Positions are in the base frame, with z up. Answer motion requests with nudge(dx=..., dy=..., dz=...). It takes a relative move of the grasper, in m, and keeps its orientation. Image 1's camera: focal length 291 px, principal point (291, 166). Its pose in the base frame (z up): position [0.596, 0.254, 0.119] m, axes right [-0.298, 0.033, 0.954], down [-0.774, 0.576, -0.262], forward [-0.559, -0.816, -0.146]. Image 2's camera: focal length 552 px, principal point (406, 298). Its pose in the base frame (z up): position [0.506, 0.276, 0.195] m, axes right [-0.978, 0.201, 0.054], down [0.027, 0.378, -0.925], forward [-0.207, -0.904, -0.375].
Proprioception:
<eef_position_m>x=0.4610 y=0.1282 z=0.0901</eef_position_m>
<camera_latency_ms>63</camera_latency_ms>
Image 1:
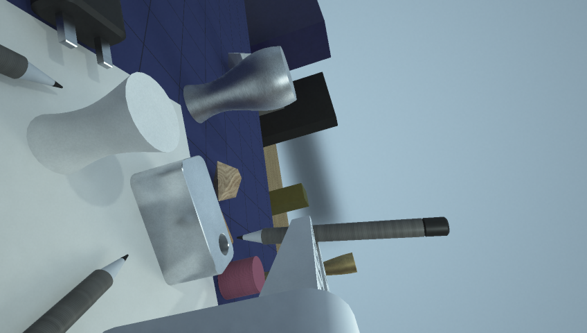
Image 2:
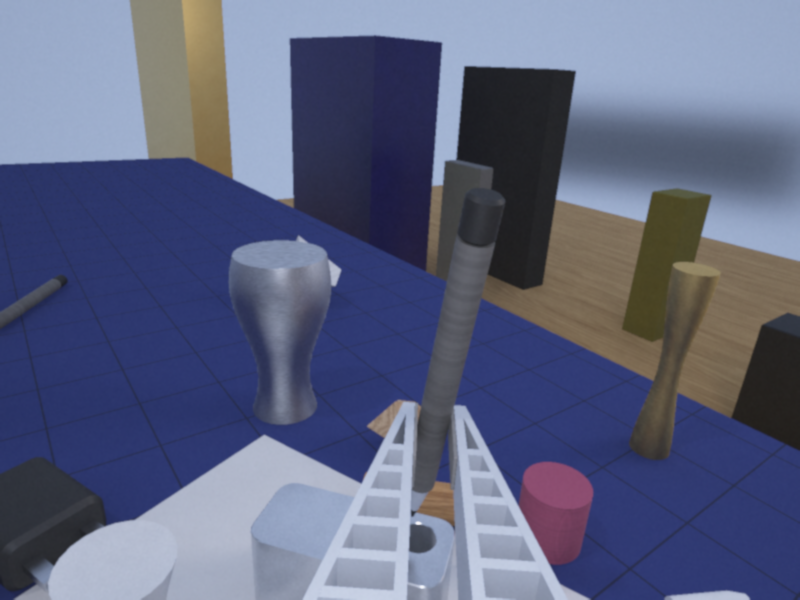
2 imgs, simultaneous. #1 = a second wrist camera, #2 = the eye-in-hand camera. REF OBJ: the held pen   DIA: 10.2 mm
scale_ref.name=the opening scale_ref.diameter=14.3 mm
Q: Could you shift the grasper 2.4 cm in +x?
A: nudge(dx=0.0240, dy=0.0000, dz=0.0000)
